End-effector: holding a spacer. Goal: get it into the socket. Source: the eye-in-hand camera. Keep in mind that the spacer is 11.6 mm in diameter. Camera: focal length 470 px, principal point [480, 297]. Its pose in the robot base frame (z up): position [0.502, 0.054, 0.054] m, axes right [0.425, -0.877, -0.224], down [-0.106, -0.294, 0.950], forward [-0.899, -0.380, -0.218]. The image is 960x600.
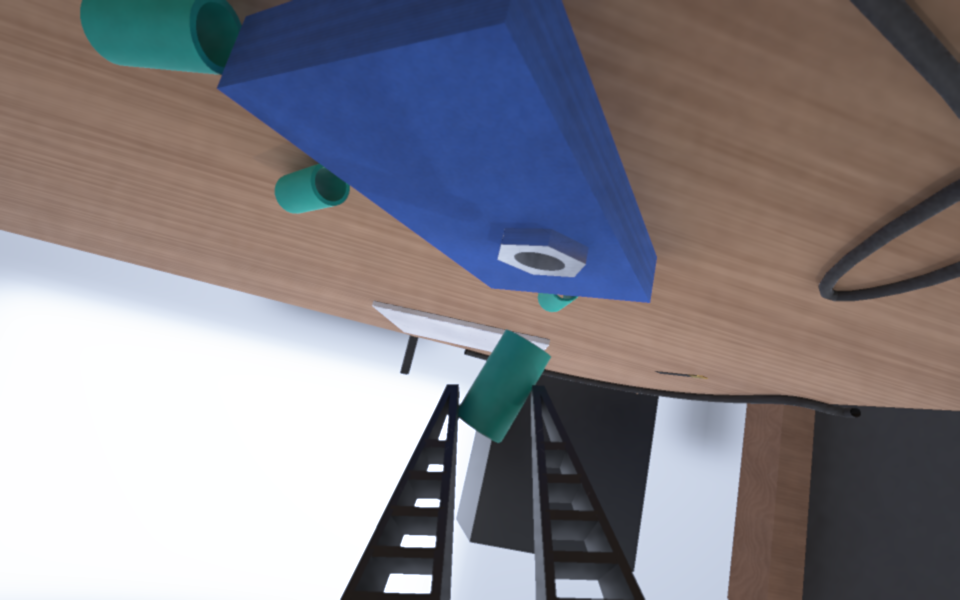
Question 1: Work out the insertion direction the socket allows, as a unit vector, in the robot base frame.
[0.00, 0.00, -1.00]
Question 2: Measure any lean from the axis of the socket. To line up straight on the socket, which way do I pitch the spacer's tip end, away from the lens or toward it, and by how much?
Away from the lens, 3°
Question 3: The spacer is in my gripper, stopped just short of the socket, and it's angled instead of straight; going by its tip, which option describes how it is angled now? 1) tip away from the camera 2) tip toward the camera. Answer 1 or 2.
2
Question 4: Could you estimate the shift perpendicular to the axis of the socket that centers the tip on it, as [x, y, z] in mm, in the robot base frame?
[-2.2, 0.3, 0.0]
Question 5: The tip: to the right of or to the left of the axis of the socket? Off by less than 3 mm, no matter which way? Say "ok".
ok
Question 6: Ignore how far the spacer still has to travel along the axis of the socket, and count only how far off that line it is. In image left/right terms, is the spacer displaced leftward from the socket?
No
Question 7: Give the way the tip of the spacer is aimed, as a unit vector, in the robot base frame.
[0.20, -0.26, -0.94]
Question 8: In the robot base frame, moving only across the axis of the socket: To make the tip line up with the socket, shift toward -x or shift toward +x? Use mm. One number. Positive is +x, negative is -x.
-2
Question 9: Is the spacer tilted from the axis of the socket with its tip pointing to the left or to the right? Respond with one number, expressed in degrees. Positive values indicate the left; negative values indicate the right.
-19
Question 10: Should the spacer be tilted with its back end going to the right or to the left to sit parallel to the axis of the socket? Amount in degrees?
right, 19°
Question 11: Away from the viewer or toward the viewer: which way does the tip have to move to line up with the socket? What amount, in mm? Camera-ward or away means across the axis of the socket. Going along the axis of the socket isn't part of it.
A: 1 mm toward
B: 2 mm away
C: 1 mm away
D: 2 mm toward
B
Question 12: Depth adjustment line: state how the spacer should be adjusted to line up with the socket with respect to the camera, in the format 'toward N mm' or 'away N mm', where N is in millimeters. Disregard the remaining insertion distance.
away 2 mm
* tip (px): [528, 343]
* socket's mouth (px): [539, 261]
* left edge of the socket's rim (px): [514, 256]
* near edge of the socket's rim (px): [541, 253]
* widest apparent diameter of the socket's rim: 52 px
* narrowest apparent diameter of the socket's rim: 16 px
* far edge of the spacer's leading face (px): [528, 345]
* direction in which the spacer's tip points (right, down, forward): [0.53, -0.84, 0.12]
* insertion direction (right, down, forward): [0.22, -0.95, 0.22]
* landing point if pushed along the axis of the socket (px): [545, 260]
